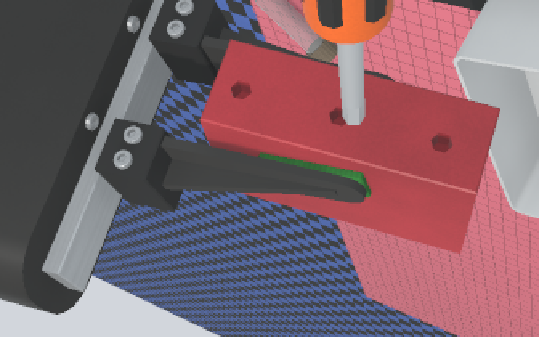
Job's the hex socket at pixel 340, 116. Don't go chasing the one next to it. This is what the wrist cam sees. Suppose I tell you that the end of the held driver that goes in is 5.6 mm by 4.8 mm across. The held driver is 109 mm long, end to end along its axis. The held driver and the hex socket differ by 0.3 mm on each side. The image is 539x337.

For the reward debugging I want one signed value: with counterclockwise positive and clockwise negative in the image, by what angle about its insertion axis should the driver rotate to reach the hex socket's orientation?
-18.0°

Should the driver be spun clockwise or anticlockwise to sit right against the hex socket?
clockwise

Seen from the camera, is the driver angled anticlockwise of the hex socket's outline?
Yes

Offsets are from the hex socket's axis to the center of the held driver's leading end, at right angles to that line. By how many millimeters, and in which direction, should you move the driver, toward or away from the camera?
10.6 mm away from the camera

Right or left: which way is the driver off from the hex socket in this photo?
It's off to the right.
